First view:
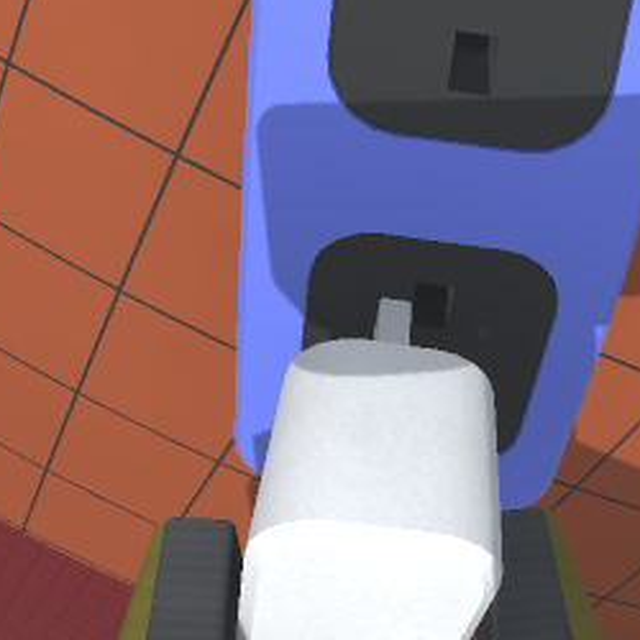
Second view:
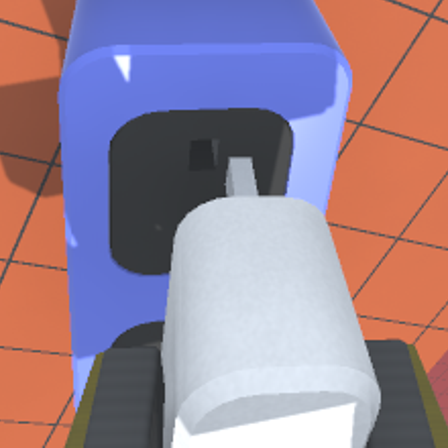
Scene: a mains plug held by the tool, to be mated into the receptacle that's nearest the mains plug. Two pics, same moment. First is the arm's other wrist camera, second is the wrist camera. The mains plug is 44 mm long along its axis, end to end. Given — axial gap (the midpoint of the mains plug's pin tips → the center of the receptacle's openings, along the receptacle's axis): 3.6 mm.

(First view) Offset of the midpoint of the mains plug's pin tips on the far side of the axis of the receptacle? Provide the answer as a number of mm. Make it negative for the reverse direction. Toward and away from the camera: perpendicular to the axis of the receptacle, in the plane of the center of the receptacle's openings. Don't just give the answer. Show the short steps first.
The first view: tip at [379, 371], receptacle at [420, 364]
The second view: tip at [230, 214], receptacle at [199, 198]
Let g be the gap along the axis, d the offset away from the first view's camera, and s the offset to the right in the first view
s ≈ -5.6 mm
In the first view it looks 1.6 mm out along the axis: 0.66 g + 0.75 d + 0.03 s = 1.6
In the second view it looks 3.7 mm out along the axis: 0.74 g - 0.66 d - 0.07 s = 3.7
Solving: g = 3.7 mm, d = -0.9 mm
So: -0.9
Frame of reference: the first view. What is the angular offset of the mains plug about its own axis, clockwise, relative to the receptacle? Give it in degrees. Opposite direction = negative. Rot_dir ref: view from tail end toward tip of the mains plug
3
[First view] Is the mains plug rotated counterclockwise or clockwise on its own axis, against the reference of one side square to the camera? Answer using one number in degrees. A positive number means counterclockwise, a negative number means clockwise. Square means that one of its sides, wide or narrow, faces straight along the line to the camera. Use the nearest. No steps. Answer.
-5
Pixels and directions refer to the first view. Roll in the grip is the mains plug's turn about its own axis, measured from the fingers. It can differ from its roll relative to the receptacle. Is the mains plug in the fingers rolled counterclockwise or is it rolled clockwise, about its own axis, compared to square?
Clockwise
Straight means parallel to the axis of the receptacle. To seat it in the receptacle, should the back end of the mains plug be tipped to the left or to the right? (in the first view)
left
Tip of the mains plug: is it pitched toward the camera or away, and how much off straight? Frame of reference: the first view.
Toward, 2°
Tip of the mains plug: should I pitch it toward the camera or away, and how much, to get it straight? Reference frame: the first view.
Away, 2°
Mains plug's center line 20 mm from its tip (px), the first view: [368, 480]
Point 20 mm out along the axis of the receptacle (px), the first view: [409, 464]
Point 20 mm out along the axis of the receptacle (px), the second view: [211, 294]
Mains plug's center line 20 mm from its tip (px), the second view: [242, 313]
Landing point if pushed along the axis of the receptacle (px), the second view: [228, 198]
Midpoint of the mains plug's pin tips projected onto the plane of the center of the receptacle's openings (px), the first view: [382, 355]
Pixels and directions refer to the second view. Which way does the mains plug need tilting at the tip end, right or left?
Left
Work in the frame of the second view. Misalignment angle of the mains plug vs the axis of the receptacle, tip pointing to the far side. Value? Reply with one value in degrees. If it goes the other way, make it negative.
3
